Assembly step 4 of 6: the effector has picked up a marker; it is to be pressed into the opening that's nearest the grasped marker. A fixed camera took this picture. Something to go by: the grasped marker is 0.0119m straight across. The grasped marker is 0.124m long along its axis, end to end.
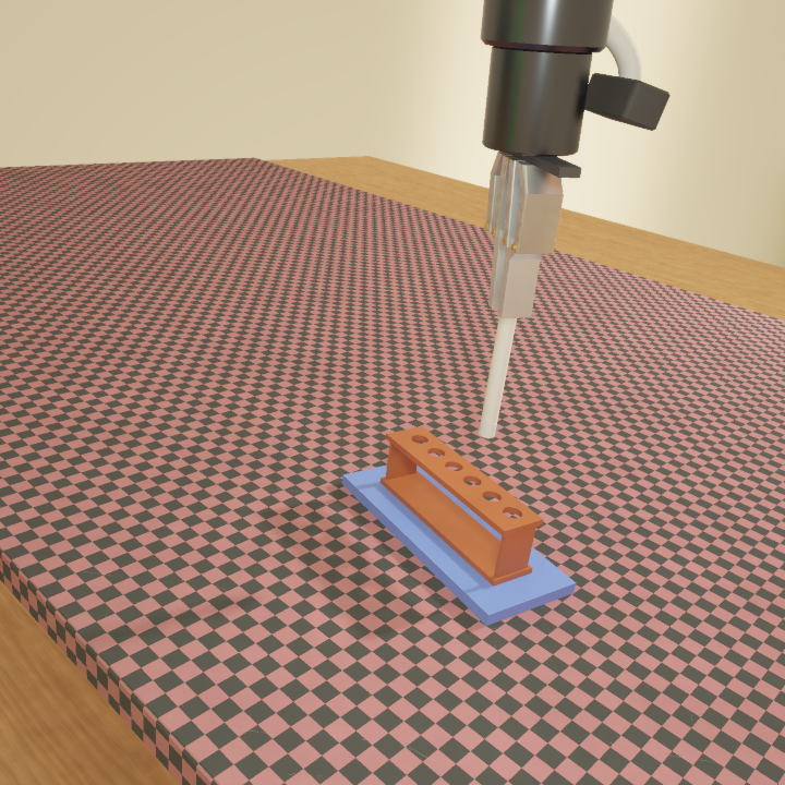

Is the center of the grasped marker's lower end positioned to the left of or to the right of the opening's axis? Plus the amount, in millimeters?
right, 4.2 mm
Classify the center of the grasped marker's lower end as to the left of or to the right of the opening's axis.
right
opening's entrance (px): [472, 480]
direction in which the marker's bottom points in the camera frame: [-0.11, 0.90, 0.41]
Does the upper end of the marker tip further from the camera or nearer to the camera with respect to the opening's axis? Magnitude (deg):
0°
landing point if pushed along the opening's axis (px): [478, 479]
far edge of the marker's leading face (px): [486, 432]
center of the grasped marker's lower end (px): [486, 435]
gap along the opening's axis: 37.0 mm
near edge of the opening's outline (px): [471, 485]
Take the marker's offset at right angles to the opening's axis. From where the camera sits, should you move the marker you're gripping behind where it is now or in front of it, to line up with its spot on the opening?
In front
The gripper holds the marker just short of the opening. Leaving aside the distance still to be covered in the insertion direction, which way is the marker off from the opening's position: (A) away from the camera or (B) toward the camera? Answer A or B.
A
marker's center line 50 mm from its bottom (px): [498, 372]
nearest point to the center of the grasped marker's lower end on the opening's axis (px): [480, 436]
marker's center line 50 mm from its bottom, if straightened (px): [498, 372]
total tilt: 0°
